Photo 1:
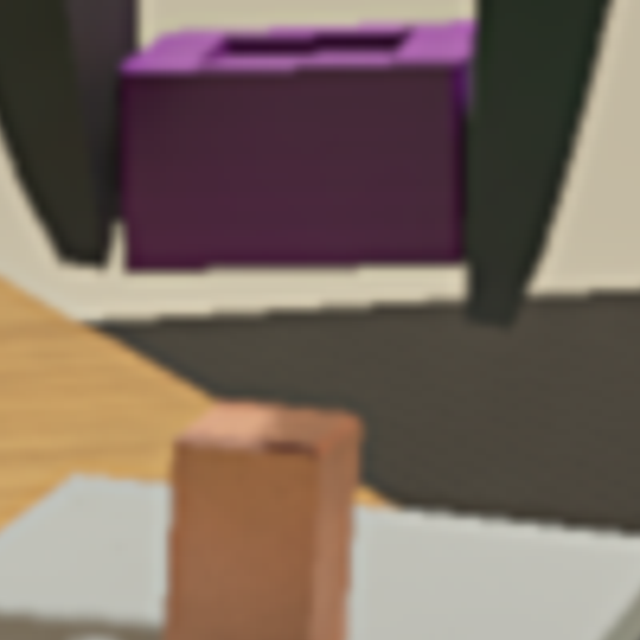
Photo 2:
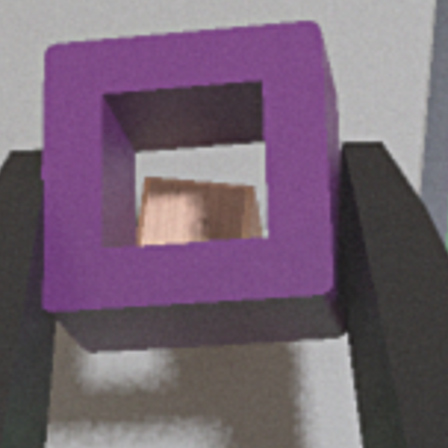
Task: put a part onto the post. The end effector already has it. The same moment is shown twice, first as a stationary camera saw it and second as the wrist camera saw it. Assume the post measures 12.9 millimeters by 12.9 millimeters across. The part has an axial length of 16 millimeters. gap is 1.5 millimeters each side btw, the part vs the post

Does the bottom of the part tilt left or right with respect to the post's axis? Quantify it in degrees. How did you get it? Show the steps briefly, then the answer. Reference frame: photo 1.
Bottom at (313, 244)
10 mm back along its center line: (310, 122)
If it were straight, that would be at (320, 123)
The difference has a component of 10.0 px left
At about 12.33 px/mm, that's 10.0 / 12.33 = 0.8 mm
Its top leans asin(0.8 / 10) = 5° that way, so its bottom points right
Answer: Right, 5°
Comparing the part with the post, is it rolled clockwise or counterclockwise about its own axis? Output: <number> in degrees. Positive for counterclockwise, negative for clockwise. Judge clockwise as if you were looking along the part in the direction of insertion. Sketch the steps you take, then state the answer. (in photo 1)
Across its bottom, its midline runs from (147, 248) to (482, 240)
Matched to the post, that would run from (152, 244) to (478, 244)
So it's rolled about 8° counterclockwise
Answer: 8
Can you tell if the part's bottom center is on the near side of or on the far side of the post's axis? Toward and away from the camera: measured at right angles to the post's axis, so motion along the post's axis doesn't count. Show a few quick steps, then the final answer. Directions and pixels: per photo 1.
Photo 1: bottom at (313, 244), post at (267, 422)
Photo 2: bottom at (210, 217), post at (192, 232)
Let g be the gap along the axis, d the offset away from photo 1's camera, and s the offset to the right in photo 1
s ≈ 2.9 mm
In photo 1 it looks 14.7 mm out along the axis: 0.97 g + 0.24 d = 14.7
In photo 2 it looks 0.8 mm out along the axis: 0.29 g + 0.94 d - 0.15 s = 0.8
Solving: g = 16.1 mm, d = -3.6 mm
Answer: Near side
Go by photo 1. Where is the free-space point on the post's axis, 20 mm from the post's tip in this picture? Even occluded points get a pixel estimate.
(281, 187)
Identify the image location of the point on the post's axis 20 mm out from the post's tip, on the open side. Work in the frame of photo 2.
(174, 178)
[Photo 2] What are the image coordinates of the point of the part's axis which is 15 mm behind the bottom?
(185, 168)
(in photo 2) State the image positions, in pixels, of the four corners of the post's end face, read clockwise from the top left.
(149, 181), (246, 189), (235, 284), (137, 275)
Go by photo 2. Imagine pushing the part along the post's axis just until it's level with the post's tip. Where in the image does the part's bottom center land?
(221, 258)
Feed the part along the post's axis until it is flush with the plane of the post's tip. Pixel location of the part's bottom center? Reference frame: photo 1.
(302, 434)
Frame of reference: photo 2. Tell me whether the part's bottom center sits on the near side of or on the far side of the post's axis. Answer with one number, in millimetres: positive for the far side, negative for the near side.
-3.9
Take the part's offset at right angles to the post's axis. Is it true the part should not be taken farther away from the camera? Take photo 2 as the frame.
No
